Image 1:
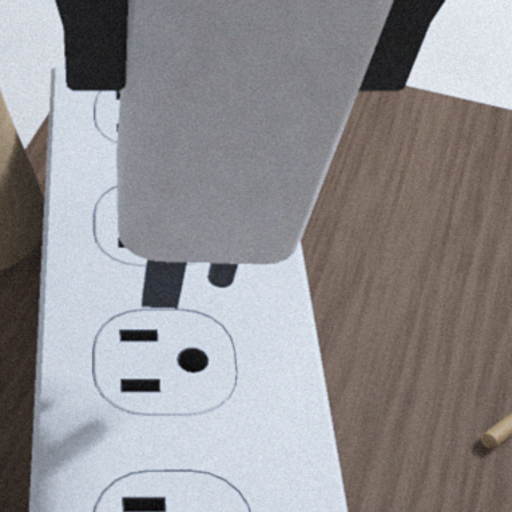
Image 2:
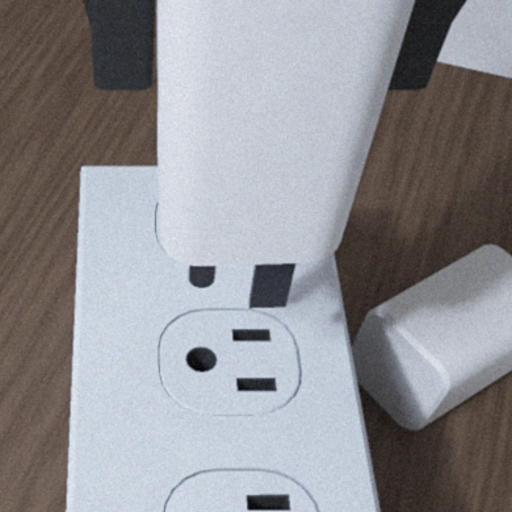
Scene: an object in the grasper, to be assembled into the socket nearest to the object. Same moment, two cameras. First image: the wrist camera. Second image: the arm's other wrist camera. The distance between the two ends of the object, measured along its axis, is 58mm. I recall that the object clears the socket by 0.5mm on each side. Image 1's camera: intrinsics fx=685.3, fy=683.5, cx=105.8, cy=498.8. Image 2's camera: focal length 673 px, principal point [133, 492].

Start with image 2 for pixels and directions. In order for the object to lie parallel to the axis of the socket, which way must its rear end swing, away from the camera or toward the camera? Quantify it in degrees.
0.6 degrees away
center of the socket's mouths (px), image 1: [164, 360]
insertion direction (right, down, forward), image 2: [0.00, 0.44, 0.90]
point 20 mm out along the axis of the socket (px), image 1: [173, 291]
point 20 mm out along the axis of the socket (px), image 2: [243, 291]
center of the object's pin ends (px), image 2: [234, 279]
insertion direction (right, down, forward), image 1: [0.00, 0.44, 0.90]
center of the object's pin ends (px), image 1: [186, 278]
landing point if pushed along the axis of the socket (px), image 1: [174, 360]
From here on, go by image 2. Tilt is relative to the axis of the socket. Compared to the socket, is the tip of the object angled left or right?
Right.
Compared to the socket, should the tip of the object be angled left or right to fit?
Left.
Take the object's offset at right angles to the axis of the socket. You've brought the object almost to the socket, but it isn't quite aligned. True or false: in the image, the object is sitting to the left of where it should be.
True
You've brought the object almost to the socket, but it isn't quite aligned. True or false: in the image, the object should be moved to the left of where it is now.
False
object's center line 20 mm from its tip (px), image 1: [207, 182]
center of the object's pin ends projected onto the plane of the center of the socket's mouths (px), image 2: [219, 359]
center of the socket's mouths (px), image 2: [229, 359]
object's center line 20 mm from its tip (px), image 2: [247, 183]
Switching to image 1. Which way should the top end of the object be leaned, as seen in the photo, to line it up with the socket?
Left
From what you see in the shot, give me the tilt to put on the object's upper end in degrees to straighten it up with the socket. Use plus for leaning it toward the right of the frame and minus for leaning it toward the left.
-2.4°
